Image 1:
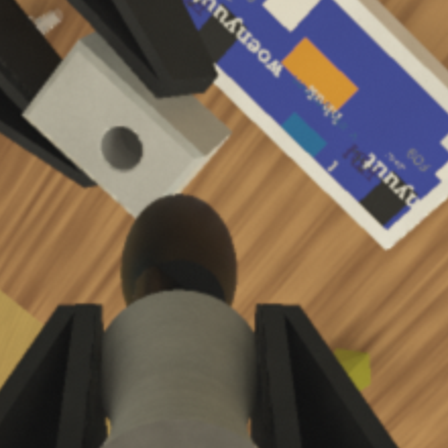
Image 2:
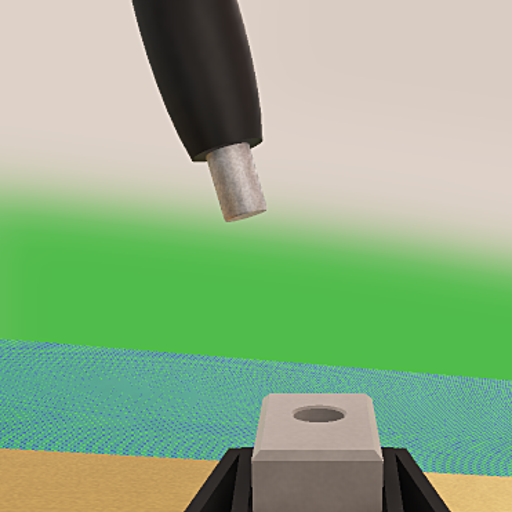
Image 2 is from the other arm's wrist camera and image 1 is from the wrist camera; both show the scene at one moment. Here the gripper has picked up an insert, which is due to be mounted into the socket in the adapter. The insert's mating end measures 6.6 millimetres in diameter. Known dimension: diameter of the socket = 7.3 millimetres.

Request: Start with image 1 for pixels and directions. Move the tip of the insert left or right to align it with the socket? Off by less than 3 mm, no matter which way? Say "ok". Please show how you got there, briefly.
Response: Tip at x=178, y=216, socket at x=121, y=148
Gap along the axis ≈ 25.5 mm
Pushed straight in, it lands at x=230, y=166
Its miss has a component of 109.6 px right
Scale that way ≈ 5.95 px/mm
Offset = 109.6 / 5.95 = 18.4 mm
Answer: left
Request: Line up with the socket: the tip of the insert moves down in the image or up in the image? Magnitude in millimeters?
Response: up, 1.2 mm
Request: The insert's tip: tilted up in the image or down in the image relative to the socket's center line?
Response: down
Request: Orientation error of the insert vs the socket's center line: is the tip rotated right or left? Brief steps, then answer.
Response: Tip at x=178, y=216
50 mm back along its center line: x=179, y=323
If it were straight, that would be at x=36, y=354
The difference has a component of 135.5 px right
At about 8.55 px/mm, that's 135.5 / 8.55 = 15.8 mm
Its back end leans asin(15.8 / 50) = 18° that way, so its tip points left
Answer: left
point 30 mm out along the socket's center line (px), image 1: x=46, y=204
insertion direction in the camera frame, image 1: [0.32, -0.40, 0.86]
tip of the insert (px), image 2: x=246, y=215
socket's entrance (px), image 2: x=318, y=413
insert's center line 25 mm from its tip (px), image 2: x=195, y=39
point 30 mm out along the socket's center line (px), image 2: x=319, y=192
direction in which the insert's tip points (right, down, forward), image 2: [0.27, 0.94, 0.19]
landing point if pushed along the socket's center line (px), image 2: x=251, y=384
